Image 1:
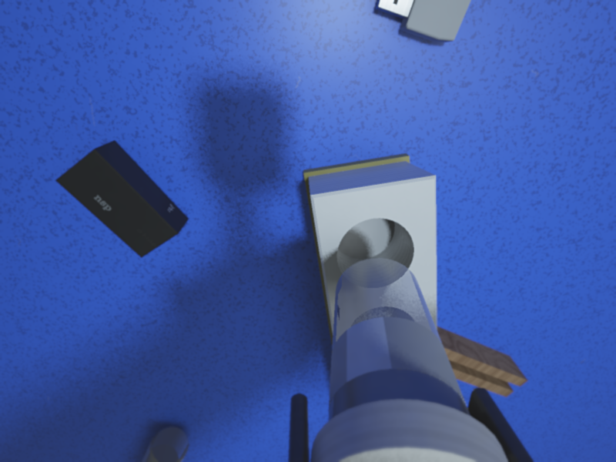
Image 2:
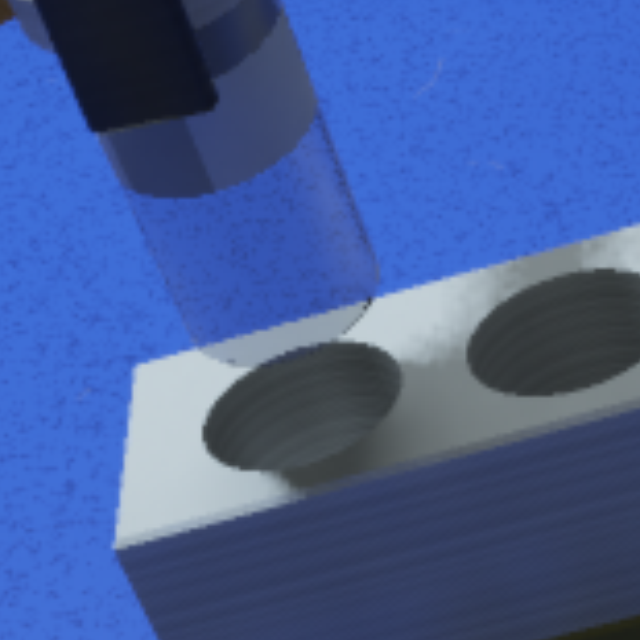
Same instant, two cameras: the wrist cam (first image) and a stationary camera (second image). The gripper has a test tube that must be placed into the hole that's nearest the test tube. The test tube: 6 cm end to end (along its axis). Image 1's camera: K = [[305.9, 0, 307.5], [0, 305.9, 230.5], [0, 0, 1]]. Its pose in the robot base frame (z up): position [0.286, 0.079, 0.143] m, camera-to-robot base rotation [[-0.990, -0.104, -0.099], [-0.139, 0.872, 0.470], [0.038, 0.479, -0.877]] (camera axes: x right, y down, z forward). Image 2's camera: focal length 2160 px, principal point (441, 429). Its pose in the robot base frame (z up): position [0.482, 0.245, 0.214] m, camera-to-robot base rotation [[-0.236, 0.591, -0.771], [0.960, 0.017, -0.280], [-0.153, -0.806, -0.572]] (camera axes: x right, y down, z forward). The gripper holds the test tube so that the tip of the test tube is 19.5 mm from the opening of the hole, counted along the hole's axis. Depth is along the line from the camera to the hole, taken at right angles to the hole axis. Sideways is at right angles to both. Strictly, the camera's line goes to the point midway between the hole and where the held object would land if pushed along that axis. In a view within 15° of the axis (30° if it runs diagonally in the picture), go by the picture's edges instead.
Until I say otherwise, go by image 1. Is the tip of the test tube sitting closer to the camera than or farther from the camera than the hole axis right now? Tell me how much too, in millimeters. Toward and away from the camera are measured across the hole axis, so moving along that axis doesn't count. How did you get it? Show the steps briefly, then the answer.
Image 1: tip at (376, 292), hole at (375, 254)
Image 2: tip at (285, 301), hole at (301, 404)
Let g be the gap along the axis, d the offset away from image 1's camera, and s the offset to the right in image 1
s ≈ -5.3 mm
In image 1 it looks 11.5 mm out along the axis: 0.48 g + 0.88 d + 0.04 s = 11.5
In image 2 it looks 13.8 mm out along the axis: 0.85 g + 0.04 d + 0.53 s = 13.8
Solving: g = 19.4 mm, d = 2.7 mm
=> farther, 2.7 mm
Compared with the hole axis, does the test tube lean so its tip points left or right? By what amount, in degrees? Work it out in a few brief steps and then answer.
Tip at (376, 292)
50 mm back along its center line: (400, 448)
If it were straight, that would be at (438, 443)
The difference has a component of 36.5 px left
At about 5.45 px/mm, that's 36.5 / 5.45 = 6.7 mm
Its rear end leans asin(6.7 / 50) = 8° that way, so its tip points right
=> right, 8 degrees
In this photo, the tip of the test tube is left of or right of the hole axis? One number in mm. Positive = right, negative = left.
-5.3
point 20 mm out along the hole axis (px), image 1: (389, 281)
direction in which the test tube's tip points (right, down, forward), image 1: [0.11, -0.39, 0.91]
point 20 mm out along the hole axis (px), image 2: (255, 289)
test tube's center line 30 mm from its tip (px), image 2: (212, 126)
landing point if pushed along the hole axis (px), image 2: (329, 413)
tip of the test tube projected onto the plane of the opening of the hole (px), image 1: (365, 265)
